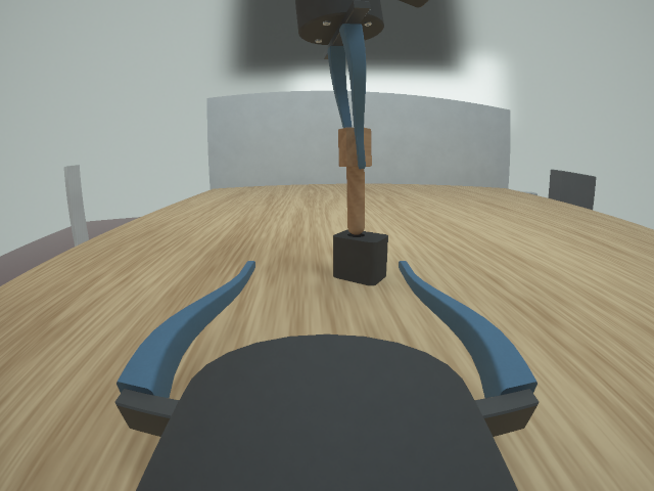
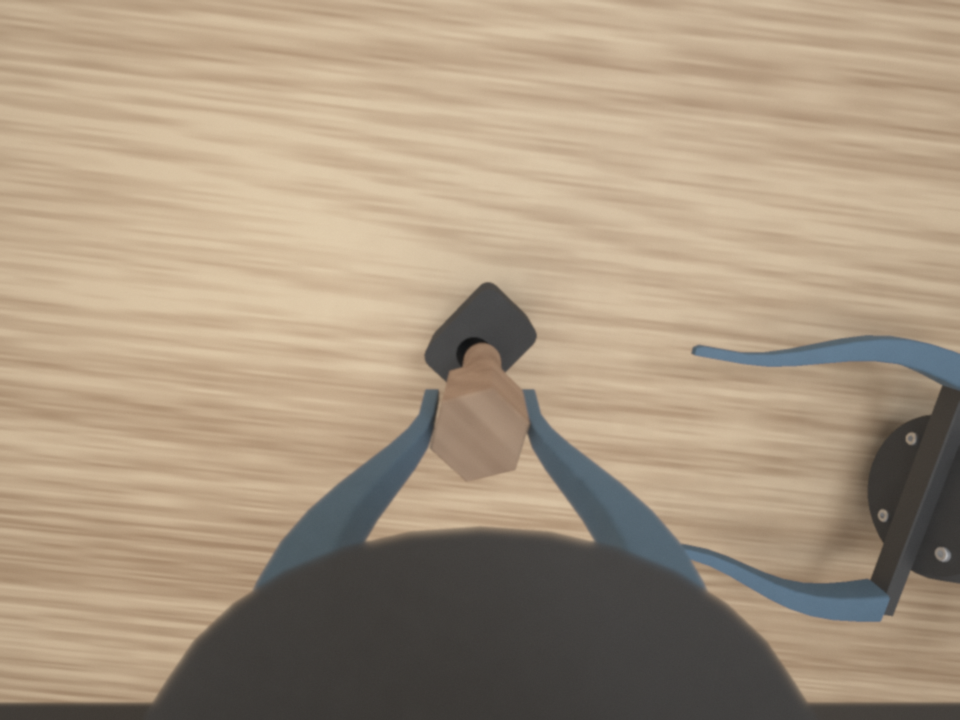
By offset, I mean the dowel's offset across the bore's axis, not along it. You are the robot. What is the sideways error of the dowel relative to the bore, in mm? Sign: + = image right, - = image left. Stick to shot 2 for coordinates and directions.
+3.0 mm
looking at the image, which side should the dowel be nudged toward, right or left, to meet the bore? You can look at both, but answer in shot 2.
left
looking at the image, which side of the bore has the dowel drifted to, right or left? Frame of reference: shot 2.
right
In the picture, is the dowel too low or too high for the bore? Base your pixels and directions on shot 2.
It's too low in the picture.
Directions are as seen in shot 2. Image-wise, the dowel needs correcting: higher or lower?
Higher
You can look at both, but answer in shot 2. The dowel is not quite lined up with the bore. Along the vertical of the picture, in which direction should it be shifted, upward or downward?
Upward
